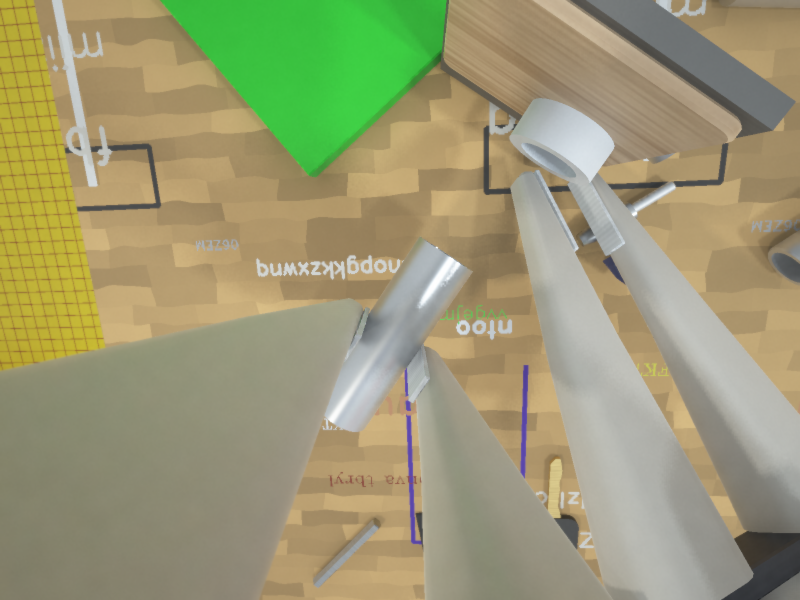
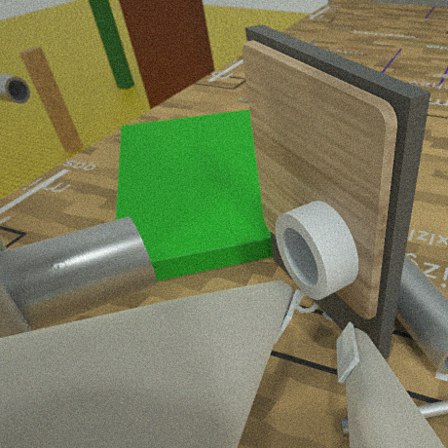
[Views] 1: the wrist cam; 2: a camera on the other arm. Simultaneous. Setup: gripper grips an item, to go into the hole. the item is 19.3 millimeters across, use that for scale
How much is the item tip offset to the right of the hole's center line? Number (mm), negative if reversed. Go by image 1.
-10.3
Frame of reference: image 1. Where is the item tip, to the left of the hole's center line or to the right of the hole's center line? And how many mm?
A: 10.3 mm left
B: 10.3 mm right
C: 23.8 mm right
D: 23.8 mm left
A
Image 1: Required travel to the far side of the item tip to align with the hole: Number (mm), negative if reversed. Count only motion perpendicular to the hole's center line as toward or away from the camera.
15.5
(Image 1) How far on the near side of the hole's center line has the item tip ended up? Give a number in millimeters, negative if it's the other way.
15.5
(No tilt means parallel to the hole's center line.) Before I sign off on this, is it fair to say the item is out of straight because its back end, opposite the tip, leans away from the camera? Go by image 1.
No
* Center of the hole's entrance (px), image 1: (548, 160)
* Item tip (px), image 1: (446, 253)
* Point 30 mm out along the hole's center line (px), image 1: (493, 242)
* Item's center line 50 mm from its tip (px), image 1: (358, 385)
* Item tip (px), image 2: (142, 252)
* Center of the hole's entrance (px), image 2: (299, 257)
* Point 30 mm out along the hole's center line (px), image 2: (209, 299)
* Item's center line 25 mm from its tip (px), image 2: (33, 286)
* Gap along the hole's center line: 40.3 mm
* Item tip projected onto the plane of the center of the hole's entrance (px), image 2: (274, 201)
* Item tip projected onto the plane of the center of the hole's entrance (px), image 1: (525, 131)
